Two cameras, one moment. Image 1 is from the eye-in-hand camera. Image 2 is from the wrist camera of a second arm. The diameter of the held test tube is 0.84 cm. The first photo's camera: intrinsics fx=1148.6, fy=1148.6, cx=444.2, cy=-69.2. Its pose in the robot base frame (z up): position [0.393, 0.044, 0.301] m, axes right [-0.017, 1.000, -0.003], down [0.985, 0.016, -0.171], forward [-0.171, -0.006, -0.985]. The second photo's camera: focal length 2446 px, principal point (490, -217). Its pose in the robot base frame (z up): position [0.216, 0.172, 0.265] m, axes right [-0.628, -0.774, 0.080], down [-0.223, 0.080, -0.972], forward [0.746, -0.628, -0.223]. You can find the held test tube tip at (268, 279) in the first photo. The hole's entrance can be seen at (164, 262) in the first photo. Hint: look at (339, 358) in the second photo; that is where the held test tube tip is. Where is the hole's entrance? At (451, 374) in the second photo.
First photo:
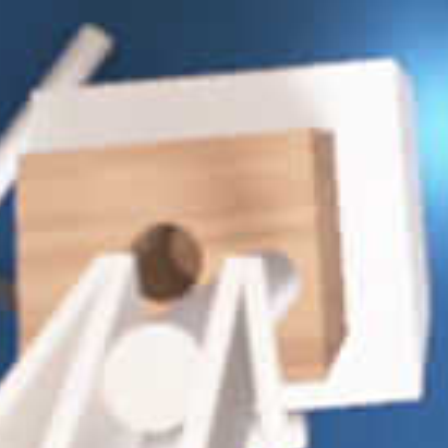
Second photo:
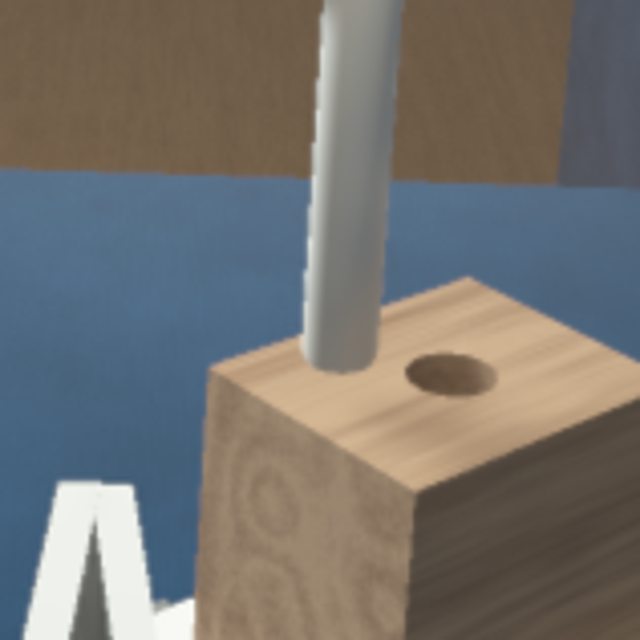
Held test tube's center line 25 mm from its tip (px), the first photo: (233, 309)
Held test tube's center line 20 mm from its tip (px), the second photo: (350, 187)
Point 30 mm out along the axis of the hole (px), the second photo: (472, 126)
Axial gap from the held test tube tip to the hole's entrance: 5 mm
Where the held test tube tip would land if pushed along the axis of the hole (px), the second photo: (336, 401)
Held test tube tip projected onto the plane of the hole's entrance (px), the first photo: (273, 274)
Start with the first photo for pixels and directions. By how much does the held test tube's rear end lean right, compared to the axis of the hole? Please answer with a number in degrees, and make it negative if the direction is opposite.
0
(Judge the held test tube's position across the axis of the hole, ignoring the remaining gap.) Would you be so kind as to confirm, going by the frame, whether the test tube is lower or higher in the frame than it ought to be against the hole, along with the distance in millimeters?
Lower, 2 mm
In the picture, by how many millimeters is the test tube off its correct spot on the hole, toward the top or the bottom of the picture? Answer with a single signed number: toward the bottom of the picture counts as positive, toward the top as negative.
+2 mm
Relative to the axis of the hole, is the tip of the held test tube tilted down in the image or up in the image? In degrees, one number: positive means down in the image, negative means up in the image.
0
